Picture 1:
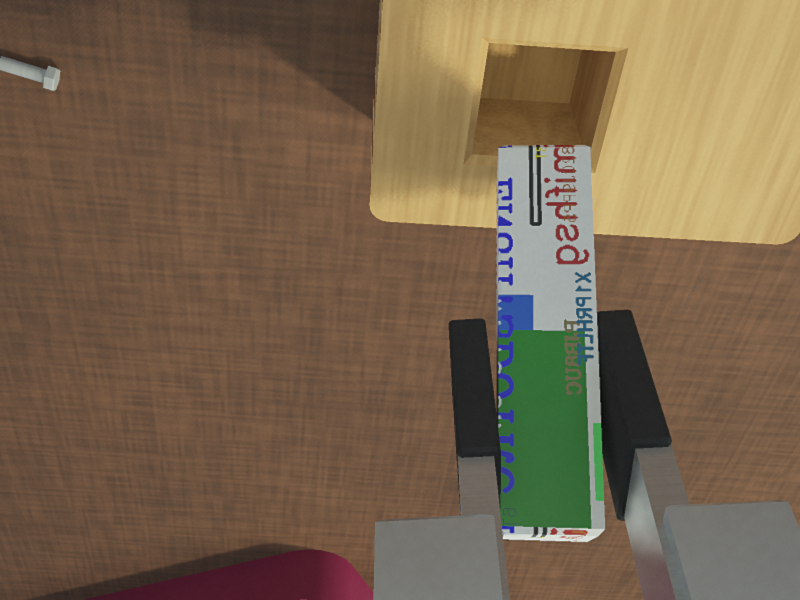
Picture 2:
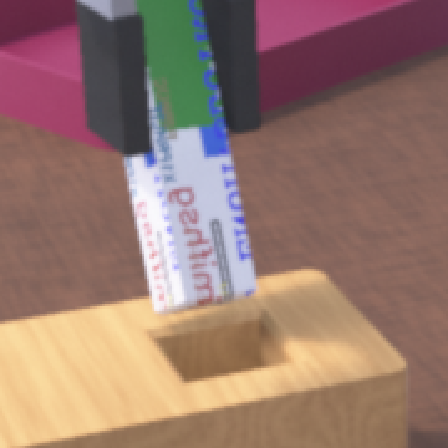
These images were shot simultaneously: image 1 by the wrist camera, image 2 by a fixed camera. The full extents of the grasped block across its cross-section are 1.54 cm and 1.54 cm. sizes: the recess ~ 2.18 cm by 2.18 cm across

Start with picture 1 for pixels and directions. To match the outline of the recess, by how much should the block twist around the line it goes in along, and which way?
Clockwise, 8.7°.
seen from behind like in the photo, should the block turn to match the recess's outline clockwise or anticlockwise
clockwise
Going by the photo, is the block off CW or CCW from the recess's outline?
It's off 8.7° CCW.
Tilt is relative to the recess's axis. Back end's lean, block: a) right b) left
b
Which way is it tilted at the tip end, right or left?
right
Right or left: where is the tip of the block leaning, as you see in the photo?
right
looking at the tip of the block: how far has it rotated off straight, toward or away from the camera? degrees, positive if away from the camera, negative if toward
-28.1°
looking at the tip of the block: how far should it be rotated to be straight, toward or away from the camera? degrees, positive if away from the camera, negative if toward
+28.1°
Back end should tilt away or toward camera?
toward
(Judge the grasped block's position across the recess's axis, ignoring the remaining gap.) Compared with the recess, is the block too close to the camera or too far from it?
Too far
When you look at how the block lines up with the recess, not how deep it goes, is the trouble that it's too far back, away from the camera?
Yes
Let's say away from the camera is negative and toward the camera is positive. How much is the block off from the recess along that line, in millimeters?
-7.7 mm
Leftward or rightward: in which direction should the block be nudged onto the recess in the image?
Rightward
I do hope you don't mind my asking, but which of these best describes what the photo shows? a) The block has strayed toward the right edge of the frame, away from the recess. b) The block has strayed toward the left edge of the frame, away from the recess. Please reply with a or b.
b
